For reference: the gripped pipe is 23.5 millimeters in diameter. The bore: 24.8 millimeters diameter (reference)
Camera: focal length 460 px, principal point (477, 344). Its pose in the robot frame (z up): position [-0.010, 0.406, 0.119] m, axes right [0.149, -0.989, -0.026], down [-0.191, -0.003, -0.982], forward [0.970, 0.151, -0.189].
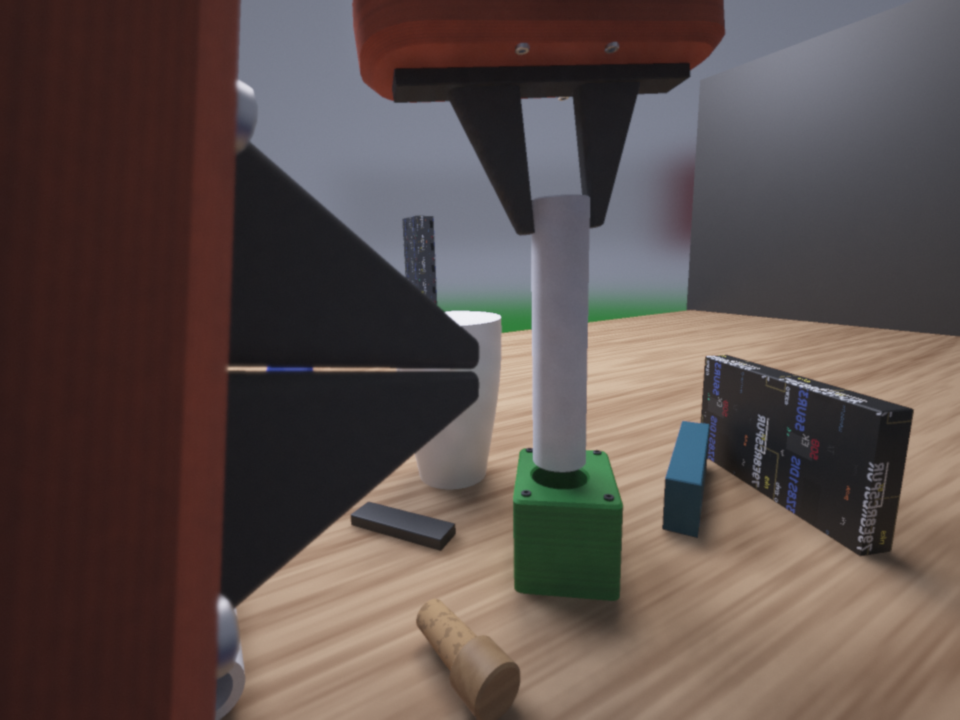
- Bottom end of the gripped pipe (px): (559, 459)
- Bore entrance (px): (559, 474)
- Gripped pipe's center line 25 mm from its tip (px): (559, 406)
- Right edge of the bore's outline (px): (587, 476)
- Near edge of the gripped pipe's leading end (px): (559, 471)
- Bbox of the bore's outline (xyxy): [532, 462, 587, 488]
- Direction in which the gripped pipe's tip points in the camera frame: [0.03, 0.98, 0.19]
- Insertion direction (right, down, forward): [0.03, 0.98, 0.19]
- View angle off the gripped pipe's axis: 65°
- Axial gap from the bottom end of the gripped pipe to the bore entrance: 7.0 mm
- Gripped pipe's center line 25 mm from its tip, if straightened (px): (559, 406)
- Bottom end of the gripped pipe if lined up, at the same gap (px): (559, 460)
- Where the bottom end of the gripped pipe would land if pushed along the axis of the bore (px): (559, 474)
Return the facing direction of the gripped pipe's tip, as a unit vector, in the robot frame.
[0.00, 0.00, -1.00]
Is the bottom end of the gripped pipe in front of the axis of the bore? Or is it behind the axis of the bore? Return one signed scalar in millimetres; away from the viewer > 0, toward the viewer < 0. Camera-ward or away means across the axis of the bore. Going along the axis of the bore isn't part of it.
0.5
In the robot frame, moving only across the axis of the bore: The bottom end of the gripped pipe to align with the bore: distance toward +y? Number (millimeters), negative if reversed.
-0.2
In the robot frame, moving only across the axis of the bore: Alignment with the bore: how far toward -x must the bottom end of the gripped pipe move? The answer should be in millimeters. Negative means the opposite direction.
0.5
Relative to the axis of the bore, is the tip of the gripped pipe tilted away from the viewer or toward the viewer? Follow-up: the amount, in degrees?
0°
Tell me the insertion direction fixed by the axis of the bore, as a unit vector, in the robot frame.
[0.00, 0.00, -1.00]
